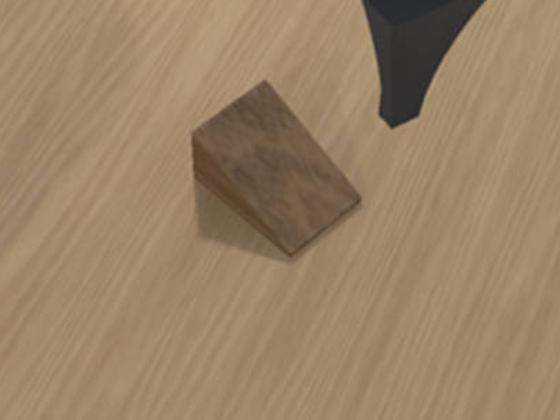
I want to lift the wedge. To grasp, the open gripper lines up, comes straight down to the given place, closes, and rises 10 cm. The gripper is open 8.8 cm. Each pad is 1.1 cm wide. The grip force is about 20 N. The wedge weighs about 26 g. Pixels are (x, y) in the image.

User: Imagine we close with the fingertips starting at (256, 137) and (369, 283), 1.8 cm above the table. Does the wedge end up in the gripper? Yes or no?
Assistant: No
